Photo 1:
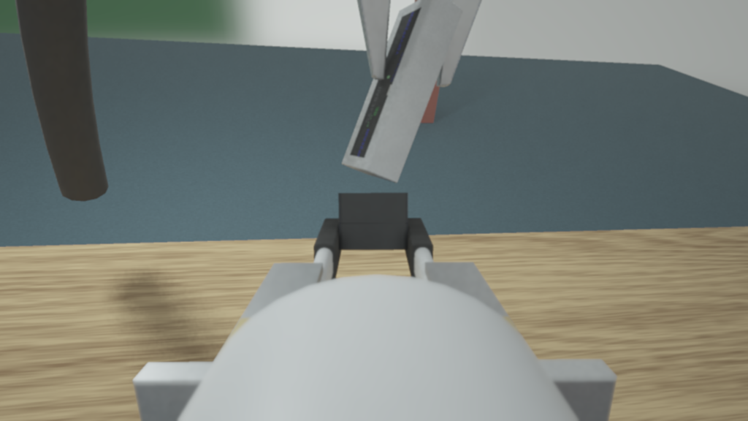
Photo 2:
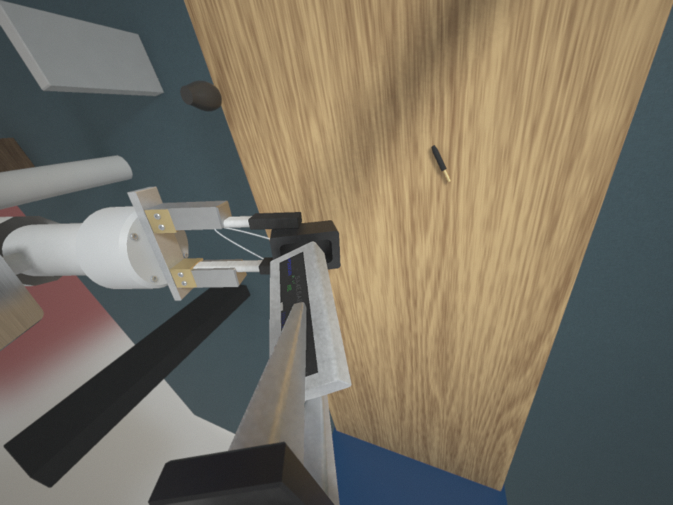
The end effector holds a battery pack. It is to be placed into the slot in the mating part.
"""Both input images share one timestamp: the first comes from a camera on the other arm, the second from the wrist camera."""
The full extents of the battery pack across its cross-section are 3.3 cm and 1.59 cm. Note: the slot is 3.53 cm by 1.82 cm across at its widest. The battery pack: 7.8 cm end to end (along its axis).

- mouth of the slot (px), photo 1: [372, 192]
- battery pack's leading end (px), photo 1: [367, 173]
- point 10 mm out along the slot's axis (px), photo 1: [372, 171]
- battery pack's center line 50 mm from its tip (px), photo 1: [407, 69]
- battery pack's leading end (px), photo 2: [297, 258]
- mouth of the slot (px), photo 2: [307, 254]
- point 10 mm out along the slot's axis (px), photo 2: [308, 260]
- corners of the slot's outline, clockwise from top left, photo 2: [279, 245], [331, 239], [332, 262], [283, 268]
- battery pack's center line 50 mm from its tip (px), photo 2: [304, 331]
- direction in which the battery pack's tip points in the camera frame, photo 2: [-0.19, -0.72, 0.67]
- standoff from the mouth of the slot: 9.0 mm
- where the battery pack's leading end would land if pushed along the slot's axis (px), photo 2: [297, 252]
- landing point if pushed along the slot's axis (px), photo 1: [367, 192]

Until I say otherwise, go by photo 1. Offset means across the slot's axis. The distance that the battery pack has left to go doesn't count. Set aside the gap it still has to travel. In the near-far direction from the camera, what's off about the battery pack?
It's too near the camera.

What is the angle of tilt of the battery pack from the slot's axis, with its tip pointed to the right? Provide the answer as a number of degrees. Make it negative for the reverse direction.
-21

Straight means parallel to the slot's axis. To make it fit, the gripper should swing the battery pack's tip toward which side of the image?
Right

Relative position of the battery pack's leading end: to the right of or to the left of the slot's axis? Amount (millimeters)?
left, 2.4 mm

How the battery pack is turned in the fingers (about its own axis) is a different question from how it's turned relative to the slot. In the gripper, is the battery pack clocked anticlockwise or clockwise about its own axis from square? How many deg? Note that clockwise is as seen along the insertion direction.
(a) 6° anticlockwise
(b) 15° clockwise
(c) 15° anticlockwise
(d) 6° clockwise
c

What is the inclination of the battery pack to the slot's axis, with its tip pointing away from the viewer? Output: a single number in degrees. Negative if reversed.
0

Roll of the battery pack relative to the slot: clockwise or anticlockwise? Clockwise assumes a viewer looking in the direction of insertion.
anticlockwise

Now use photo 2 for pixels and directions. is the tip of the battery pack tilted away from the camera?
no

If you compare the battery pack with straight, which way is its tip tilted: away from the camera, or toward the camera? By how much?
Toward the camera, 21 degrees
